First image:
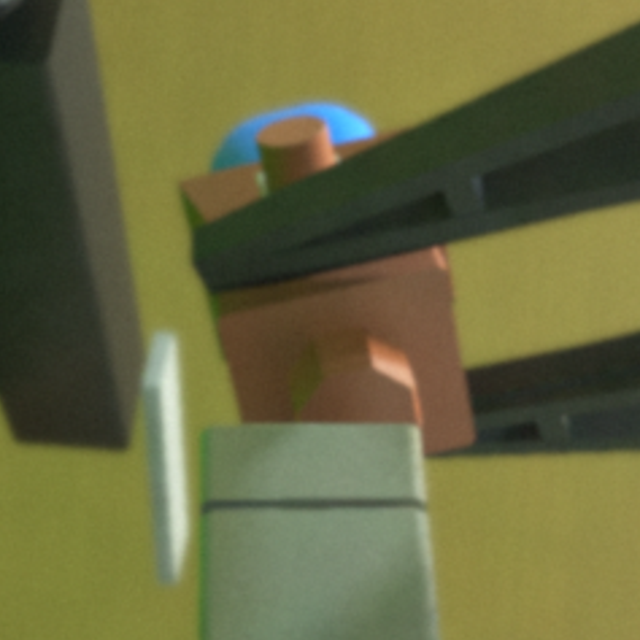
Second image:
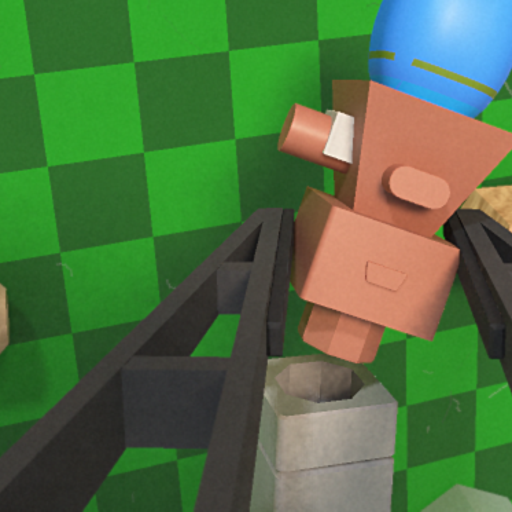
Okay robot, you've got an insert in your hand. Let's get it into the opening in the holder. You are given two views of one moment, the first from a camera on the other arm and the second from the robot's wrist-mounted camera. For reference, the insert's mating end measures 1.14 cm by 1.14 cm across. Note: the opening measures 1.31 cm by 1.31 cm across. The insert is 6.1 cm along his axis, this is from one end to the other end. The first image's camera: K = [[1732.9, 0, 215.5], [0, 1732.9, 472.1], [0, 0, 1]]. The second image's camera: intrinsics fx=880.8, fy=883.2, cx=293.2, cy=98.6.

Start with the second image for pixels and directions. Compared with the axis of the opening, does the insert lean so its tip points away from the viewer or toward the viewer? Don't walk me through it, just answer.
toward
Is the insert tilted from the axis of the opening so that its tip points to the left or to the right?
left
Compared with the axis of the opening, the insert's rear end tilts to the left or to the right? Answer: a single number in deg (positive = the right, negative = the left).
+16
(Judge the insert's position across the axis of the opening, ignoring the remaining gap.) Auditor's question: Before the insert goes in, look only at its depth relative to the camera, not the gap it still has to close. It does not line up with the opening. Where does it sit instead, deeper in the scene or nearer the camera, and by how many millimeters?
Nearer the camera, 4.7 mm
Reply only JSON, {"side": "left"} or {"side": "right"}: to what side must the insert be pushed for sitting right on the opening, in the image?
{"side": "left"}
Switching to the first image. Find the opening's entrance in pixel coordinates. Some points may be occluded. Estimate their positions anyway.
(306, 488)
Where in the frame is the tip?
(359, 421)
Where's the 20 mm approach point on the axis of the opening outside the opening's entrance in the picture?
(300, 326)
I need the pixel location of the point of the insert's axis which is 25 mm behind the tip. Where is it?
(327, 300)
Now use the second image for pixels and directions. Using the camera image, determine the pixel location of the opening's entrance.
(319, 381)
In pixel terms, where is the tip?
(334, 347)
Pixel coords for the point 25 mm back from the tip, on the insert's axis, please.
(390, 188)
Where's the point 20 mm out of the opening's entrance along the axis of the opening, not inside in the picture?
(326, 257)
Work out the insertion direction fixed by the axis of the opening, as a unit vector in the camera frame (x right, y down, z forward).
[-0.05, 0.99, 0.15]
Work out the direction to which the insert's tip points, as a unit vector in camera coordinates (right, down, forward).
[-0.34, 0.94, -0.03]
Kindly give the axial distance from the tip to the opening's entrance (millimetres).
7.9
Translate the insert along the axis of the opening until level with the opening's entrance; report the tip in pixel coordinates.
(331, 396)
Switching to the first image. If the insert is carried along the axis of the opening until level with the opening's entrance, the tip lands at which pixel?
(363, 488)
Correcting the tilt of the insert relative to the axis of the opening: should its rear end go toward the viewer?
yes
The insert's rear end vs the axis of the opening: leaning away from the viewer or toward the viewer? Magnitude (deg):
19° away
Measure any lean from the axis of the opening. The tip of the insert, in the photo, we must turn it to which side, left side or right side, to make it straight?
left
